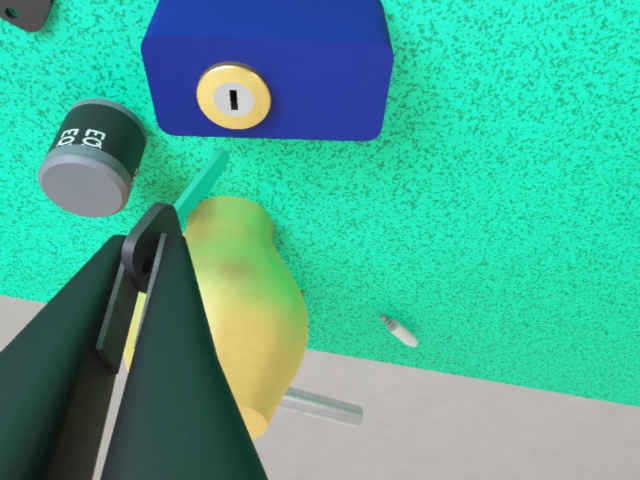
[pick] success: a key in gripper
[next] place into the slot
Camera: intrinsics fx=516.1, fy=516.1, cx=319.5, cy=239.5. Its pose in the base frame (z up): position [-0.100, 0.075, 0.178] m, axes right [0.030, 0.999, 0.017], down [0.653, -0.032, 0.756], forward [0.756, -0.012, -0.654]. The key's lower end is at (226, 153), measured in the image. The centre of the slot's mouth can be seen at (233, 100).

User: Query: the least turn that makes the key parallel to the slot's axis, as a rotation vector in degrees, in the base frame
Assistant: [-20, 3, 0]
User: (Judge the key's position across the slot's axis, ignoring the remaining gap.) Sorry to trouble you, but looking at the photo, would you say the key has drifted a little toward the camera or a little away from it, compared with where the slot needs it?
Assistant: away
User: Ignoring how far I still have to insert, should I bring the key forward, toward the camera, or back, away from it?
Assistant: I should bring it forward.
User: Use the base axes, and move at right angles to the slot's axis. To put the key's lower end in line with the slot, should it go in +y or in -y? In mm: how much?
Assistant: 0 mm
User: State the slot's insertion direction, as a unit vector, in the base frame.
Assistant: [0.00, 0.00, -1.00]
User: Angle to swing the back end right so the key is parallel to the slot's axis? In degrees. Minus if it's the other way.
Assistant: 20
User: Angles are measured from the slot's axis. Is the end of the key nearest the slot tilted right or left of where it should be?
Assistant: right
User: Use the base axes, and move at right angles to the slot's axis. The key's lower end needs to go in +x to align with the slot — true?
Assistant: no
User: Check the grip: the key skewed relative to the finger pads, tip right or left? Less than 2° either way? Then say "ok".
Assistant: right
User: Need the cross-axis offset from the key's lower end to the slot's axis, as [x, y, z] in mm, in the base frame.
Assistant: [-2.5, 0.3, 0.0]
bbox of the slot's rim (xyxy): [229, 89, 238, 110]
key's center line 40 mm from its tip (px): (154, 248)
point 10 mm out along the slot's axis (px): (230, 119)
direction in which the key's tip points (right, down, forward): [0.33, -0.69, 0.64]
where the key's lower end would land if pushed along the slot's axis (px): (234, 106)
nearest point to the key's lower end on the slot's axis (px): (226, 146)
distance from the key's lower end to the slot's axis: 3 mm
